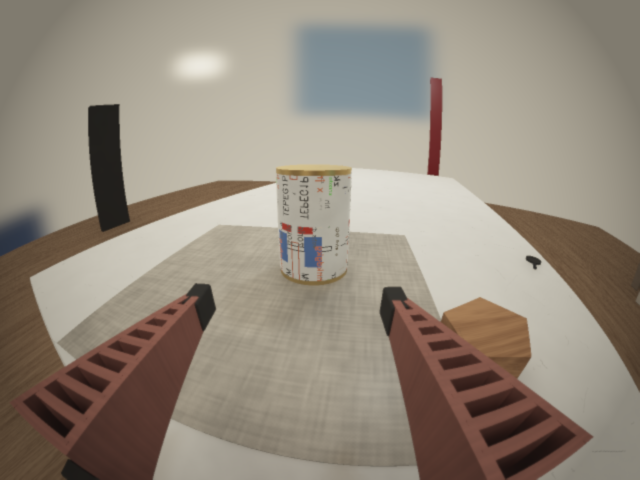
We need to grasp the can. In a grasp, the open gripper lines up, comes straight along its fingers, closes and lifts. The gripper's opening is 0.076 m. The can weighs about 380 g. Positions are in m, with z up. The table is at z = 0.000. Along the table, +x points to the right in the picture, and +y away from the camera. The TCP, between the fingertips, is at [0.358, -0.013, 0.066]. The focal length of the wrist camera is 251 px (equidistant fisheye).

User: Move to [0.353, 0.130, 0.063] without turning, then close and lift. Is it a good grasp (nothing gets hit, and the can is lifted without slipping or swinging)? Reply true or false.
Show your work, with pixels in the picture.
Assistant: Open fingertips: [264, 216] and [342, 217]
Their height above the table: 0.063 m
Way in: a finger hits the can at [343, 213].
Answer: false
